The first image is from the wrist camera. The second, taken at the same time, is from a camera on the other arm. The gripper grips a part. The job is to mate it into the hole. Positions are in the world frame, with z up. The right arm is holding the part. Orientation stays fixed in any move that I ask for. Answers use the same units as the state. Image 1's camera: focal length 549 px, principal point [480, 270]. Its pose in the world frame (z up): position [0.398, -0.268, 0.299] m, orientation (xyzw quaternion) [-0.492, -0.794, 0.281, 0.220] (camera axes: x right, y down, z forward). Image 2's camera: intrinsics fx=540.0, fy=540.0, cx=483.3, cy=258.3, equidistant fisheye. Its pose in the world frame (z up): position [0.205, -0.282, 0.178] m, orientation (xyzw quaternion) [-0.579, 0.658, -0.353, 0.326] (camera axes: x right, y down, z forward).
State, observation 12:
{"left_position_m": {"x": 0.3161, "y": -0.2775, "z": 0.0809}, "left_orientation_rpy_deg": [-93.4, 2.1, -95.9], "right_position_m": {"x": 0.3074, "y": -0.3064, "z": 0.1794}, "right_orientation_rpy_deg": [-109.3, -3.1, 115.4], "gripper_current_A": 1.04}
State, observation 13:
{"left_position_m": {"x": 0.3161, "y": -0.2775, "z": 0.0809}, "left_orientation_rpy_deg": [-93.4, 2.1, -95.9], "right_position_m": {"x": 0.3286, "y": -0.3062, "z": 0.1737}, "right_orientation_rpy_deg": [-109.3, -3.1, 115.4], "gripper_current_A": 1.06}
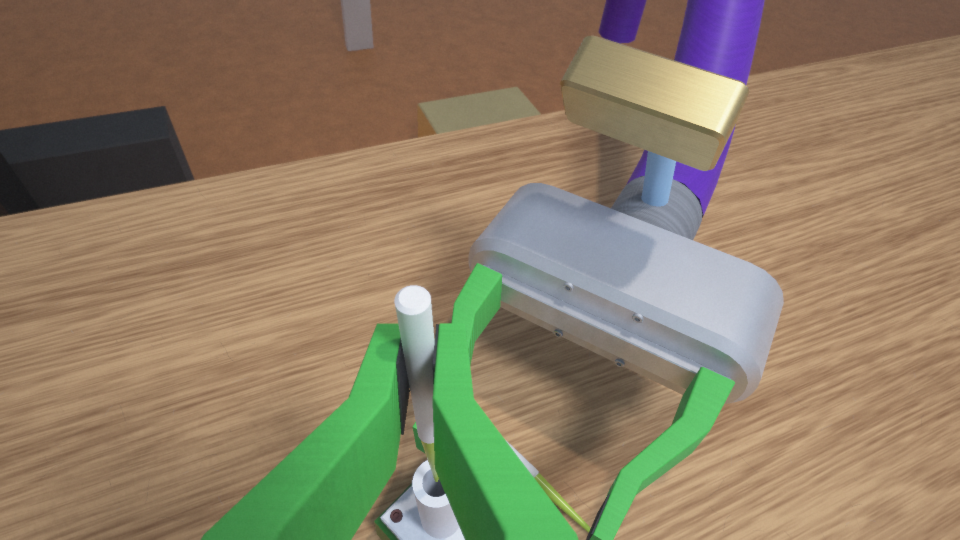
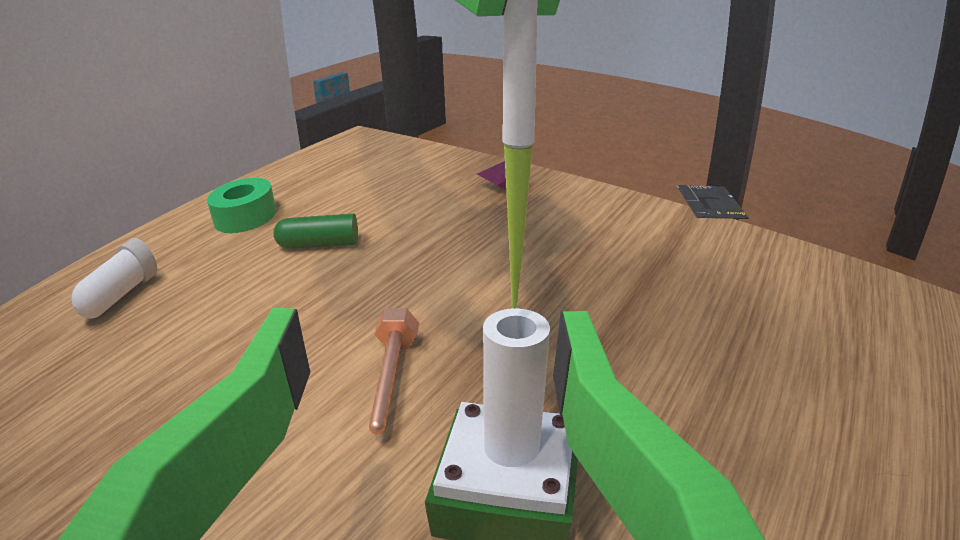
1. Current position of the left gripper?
{"x": 0.3161, "y": -0.2775, "z": 0.0809}
